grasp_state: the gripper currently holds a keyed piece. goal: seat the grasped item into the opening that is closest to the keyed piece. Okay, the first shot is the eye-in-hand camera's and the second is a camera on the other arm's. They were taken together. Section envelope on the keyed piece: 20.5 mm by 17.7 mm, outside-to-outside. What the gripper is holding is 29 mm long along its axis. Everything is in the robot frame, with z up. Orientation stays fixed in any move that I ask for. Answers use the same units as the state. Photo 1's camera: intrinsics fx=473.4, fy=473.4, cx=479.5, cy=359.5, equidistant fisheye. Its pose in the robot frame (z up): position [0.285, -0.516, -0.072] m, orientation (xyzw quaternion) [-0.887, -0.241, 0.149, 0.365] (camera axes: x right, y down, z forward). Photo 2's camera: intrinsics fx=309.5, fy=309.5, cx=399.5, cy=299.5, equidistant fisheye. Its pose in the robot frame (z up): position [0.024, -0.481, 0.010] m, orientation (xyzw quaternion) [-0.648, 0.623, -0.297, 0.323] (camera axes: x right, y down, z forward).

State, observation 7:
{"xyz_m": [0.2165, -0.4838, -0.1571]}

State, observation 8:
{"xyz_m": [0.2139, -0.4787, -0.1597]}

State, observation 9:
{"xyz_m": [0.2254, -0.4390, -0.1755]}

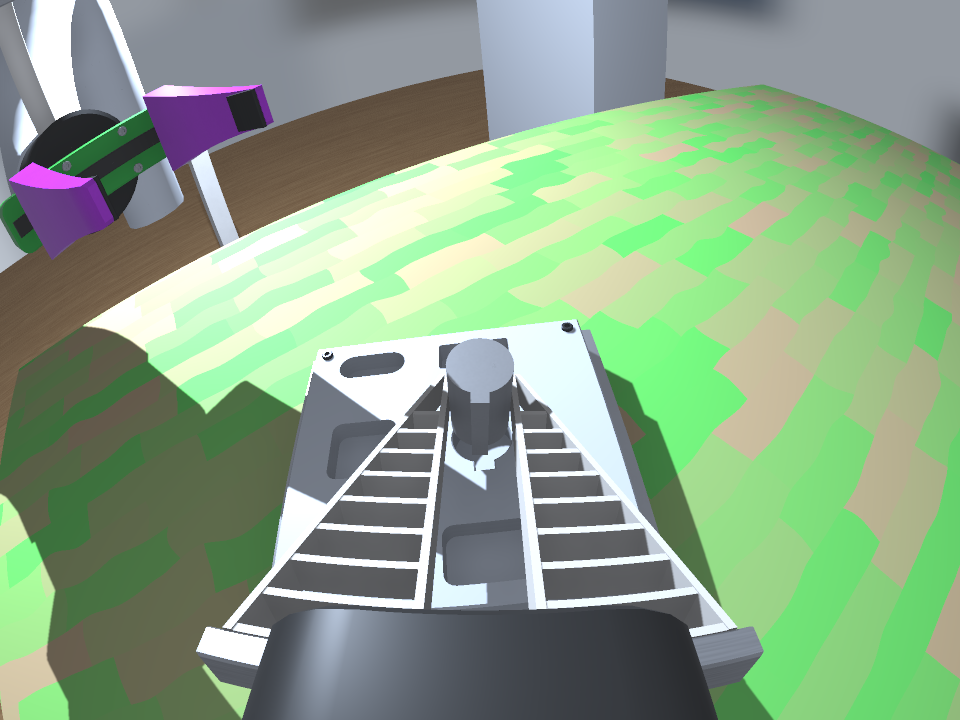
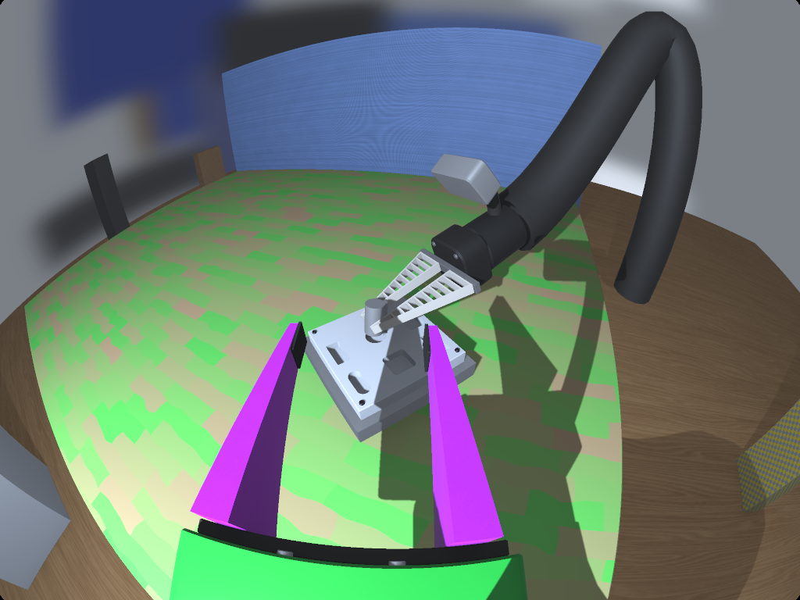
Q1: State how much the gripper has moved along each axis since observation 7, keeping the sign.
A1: [0.0089, 0.0448, -0.0184]
